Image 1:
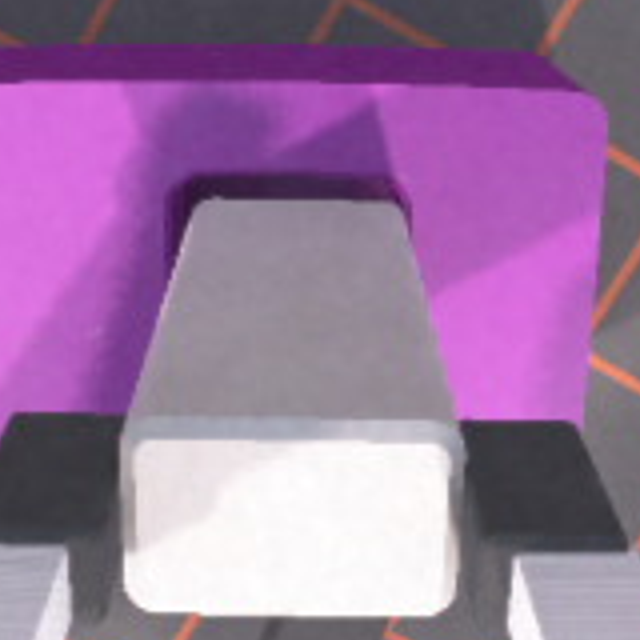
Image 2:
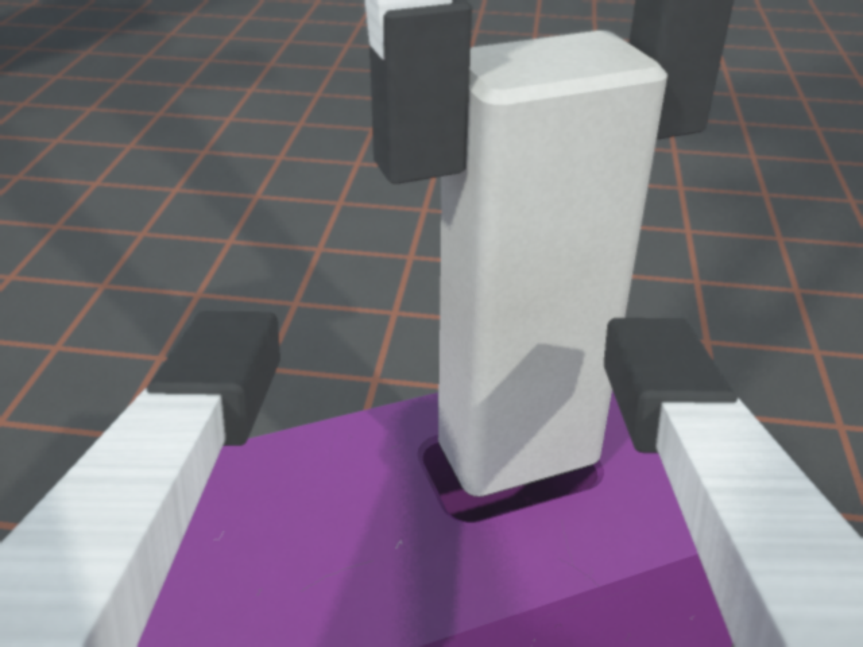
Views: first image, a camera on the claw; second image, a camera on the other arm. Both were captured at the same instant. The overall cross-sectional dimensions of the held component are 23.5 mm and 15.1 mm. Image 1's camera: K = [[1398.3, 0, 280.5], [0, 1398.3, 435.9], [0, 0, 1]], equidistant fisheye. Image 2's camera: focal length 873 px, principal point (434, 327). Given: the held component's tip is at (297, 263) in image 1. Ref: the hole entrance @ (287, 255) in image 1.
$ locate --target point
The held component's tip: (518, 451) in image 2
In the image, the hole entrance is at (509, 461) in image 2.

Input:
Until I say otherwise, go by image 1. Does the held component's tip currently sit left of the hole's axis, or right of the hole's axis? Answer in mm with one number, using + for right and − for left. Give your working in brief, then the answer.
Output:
Tip at (297, 263), hole at (287, 255)
Gap along the axis ≈ 2.3 mm
Pushed straight in, it lands at (297, 257)
Its miss has a component of 10.7 px right
Scale that way ≈ 8.83 px/mm
Offset = 10.7 / 8.83 = 1.2 mm
Answer: +1.2

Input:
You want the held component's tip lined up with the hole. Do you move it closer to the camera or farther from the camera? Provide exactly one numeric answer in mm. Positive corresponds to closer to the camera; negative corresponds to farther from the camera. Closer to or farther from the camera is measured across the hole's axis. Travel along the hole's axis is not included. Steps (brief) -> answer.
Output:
Image 1: tip at (297, 263), hole at (287, 255)
Image 2: tip at (518, 451), hole at (509, 461)
Let g be the gap along the axis, d the offset away from image 1's camera, and s the offset to the right in image 1
s ≈ 1.2 mm
In image 1 it looks 0.9 mm out along the axis: 0.27 g + 0.96 d - 0.01 s = 0.9
In image 2 it looks 1.8 mm out along the axis: 0.69 g - 0.64 d + 0.34 s = 1.8
Solving: g = 2.3 mm, d = 0.3 mm
Answer: +0.3

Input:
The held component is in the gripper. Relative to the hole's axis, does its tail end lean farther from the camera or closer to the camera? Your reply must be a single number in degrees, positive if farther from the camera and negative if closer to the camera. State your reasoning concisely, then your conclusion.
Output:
Tip at (297, 263)
50 mm back along its center line: (293, 439)
If it were straight, that would be at (295, 442)
The difference has a component of 2.7 px closer to the camera
At about 11.73 px/mm, that's 2.7 / 11.73 = 0.2 mm
Its tail end leans asin(0.2 / 50) = 0° that way
Answer: 0

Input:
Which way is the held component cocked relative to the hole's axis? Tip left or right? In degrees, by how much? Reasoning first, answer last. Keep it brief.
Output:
Tip at (297, 263)
50 mm back along its center line: (293, 439)
If it were straight, that would be at (295, 442)
The difference has a component of 2.6 px left
At about 12.78 px/mm, that's 2.6 / 12.78 = 0.2 mm
Its tail end leans asin(0.2 / 50) = 0° that way
Answer: 0°

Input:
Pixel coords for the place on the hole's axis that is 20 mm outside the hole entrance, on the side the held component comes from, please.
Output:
(285, 309)

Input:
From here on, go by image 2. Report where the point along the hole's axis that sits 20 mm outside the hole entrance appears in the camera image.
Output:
(518, 369)

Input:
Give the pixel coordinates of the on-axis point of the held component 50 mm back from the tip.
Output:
(543, 175)

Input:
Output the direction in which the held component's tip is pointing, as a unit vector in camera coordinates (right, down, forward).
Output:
[-0.01, 0.79, 0.61]

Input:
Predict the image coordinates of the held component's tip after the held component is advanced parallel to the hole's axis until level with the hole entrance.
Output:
(517, 461)

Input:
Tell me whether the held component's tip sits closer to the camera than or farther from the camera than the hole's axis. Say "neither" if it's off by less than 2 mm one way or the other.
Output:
neither
